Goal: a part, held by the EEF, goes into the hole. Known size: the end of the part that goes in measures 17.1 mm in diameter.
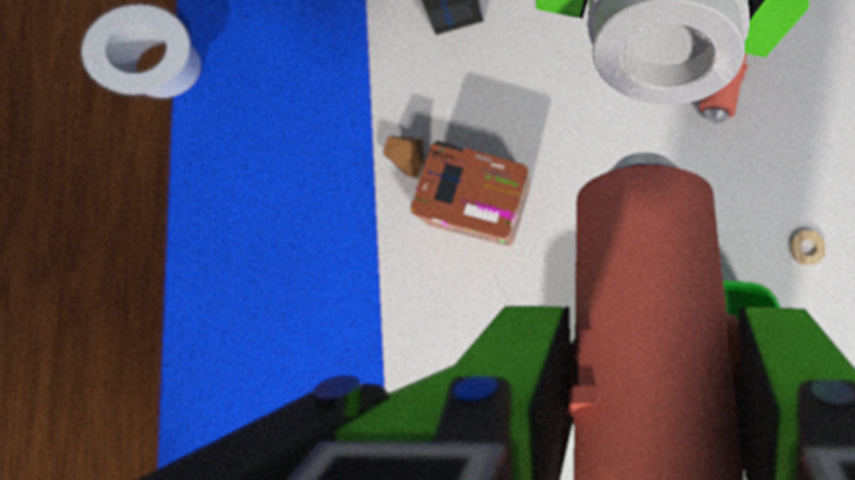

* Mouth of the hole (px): (668, 59)
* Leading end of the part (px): (643, 167)
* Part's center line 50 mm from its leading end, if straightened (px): (638, 462)
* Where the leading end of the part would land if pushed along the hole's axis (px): (645, 59)

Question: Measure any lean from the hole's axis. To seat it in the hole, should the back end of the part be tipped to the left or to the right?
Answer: left
